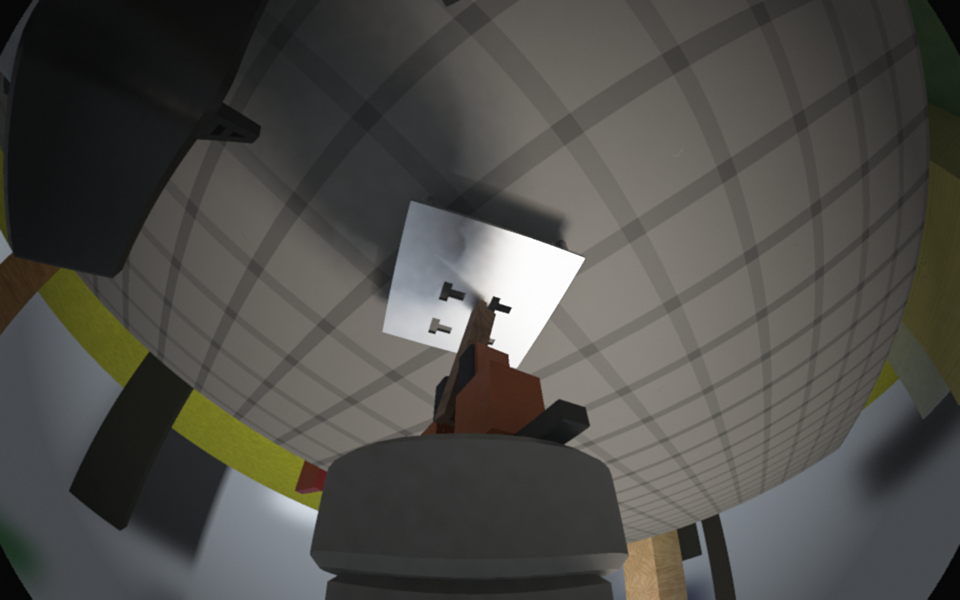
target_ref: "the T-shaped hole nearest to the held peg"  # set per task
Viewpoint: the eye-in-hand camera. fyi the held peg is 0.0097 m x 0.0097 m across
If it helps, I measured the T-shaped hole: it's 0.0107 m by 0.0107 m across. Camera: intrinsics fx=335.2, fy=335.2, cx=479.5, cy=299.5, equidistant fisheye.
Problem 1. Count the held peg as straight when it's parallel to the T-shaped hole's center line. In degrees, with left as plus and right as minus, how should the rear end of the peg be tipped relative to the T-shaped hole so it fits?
-9.6°
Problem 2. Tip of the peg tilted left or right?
Right
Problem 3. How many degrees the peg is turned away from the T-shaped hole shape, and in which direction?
11.4° clockwise
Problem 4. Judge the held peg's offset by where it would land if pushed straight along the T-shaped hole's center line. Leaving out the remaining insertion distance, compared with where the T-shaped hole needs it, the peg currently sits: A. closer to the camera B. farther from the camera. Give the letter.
B
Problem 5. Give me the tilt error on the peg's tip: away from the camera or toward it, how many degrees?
Toward the camera, 2.4°
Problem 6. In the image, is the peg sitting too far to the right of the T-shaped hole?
No
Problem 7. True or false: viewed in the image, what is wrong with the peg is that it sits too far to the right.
False
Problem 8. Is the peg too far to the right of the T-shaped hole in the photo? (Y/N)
N
